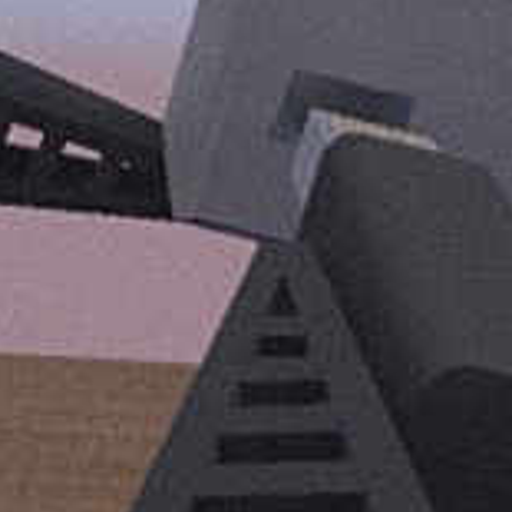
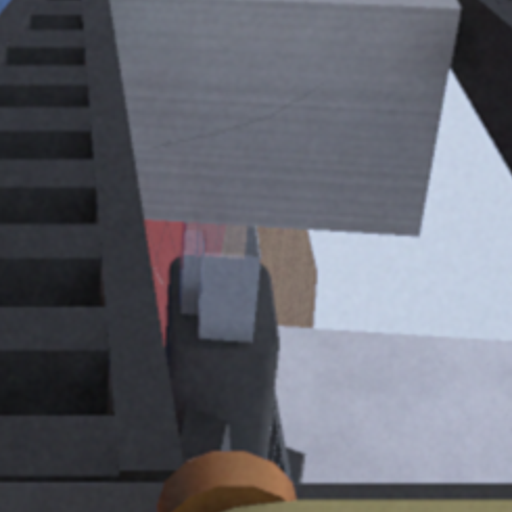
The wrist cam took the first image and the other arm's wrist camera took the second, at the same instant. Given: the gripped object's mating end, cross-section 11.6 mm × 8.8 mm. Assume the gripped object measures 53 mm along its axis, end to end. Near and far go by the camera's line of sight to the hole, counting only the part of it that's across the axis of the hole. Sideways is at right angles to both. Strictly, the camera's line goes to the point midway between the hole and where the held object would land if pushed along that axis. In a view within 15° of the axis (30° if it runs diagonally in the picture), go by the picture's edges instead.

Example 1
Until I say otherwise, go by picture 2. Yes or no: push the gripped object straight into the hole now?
Yes. It's lined up and straight, so push it straight in.
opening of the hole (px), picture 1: (342, 117)
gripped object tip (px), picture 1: (360, 155)
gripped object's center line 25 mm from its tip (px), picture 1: (416, 274)
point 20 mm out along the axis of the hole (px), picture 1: (379, 195)
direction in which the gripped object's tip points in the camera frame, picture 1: [-0.02, -0.24, 0.97]
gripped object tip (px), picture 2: (229, 214)
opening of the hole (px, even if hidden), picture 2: (234, 149)
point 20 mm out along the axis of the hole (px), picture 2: (225, 270)
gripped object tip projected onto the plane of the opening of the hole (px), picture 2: (234, 149)
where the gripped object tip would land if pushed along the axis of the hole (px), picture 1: (342, 117)
